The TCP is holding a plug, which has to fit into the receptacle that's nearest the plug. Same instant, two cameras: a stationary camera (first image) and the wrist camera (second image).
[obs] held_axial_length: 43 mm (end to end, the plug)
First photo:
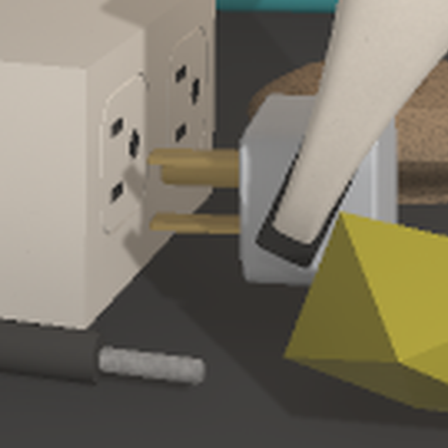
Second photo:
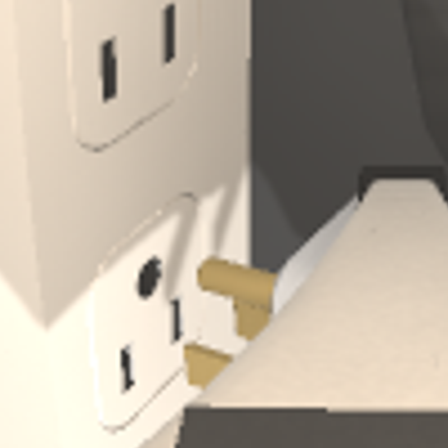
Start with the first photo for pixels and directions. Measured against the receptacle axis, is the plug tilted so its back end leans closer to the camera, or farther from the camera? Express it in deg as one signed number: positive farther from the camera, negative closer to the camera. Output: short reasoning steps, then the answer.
If it were straight, the plug would be seen about 74° from end-on
It's seen about 78° from end-on
Its back end leans 78 - 74 = 4° farther from the camera, so its tip points closer to the camera
=> 4

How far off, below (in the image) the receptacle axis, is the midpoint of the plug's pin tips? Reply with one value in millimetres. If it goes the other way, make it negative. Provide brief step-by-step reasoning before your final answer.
Tip at [156, 180], receptacle at [125, 152]
Gap along the axis ≈ 6.2 mm
Pushed straight in, it lands at [125, 177]
Its miss has a component of 24.9 px down in the image
Scale that way ≈ 5.26 px/mm
Offset = 24.9 / 5.26 = 4.7 mm
=> 4.7

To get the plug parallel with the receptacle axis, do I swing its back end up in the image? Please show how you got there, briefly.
Tip at [156, 180]
30 mm back along its center line: [316, 187]
If it were straight, that would be at [313, 197]
The difference has a component of 10.2 px up in the image
At about 5.42 px/mm, that's 10.2 / 5.42 = 1.9 mm
Its back end leans asin(1.9 / 30) = 4° that way, so its tip points down in the image
=> no
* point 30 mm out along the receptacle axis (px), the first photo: [280, 168]
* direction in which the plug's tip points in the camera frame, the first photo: [-0.96, 0.00, 0.29]
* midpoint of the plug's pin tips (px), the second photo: [208, 308]
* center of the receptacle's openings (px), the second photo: [151, 312]
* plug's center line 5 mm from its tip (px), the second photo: [239, 317]
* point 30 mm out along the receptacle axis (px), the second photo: [349, 382]
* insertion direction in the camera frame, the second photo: [-0.92, -0.24, 0.31]
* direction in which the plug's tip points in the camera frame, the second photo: [-0.91, -0.18, 0.38]
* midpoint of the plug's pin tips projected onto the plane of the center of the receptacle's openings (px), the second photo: [170, 294]
